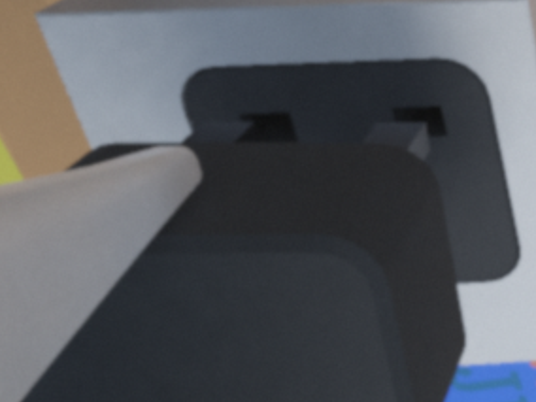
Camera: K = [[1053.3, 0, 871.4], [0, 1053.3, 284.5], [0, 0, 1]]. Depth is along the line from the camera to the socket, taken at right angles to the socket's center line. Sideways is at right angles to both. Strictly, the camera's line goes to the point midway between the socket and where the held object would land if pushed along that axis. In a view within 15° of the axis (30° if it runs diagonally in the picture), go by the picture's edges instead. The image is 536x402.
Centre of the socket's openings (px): (360, 181)
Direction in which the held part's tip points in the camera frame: [-0.11, -0.52, 0.85]
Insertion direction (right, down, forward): [-0.11, -0.52, 0.85]
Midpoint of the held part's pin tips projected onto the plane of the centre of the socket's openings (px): (368, 150)
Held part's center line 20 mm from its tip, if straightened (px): (283, 268)
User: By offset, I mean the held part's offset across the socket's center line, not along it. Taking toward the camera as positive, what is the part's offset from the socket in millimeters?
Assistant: 5 mm
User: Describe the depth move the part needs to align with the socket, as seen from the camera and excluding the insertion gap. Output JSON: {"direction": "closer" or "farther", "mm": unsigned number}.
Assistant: {"direction": "farther", "mm": 5}
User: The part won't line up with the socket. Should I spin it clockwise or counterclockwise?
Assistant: Spin it 3° counterclockwise.
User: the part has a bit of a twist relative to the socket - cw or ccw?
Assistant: cw
